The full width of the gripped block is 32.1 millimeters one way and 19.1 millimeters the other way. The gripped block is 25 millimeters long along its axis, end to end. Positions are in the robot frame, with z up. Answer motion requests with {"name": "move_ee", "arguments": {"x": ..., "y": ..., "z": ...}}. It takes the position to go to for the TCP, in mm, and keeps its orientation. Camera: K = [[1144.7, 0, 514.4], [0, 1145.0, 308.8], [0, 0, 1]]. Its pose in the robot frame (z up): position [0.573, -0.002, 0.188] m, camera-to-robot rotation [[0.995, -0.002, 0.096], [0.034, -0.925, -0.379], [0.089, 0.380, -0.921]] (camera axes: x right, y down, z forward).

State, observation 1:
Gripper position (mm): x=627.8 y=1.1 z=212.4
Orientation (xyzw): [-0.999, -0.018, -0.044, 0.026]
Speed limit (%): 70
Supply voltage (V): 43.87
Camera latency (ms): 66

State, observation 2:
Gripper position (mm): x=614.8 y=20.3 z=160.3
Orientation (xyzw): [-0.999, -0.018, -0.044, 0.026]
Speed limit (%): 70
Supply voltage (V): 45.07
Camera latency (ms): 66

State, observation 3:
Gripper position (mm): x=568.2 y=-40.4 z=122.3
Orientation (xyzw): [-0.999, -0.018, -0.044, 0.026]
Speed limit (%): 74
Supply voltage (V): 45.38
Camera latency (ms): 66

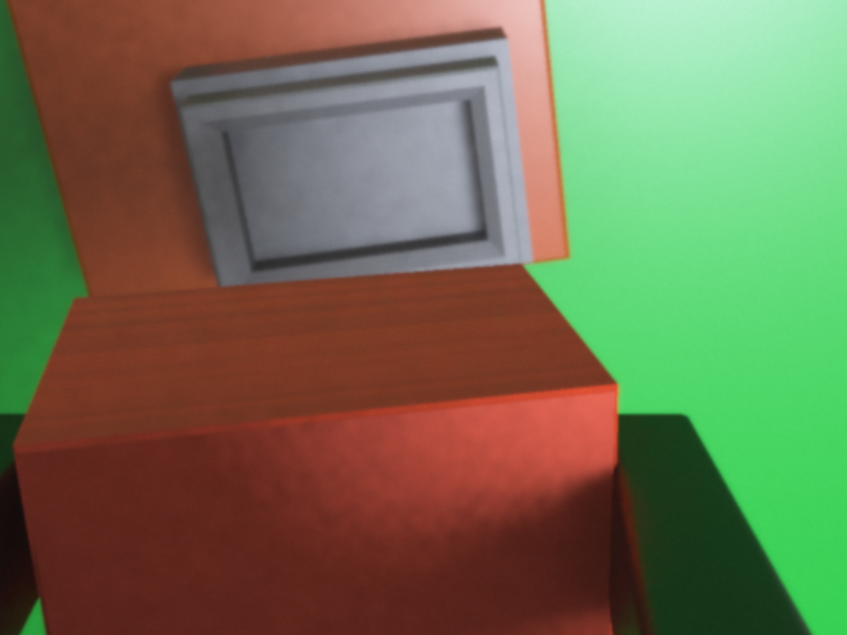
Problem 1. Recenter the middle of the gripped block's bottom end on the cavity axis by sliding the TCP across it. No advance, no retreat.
{"name": "move_ee", "arguments": {"x": 568.8, "y": -44.6, "z": 122.3}}
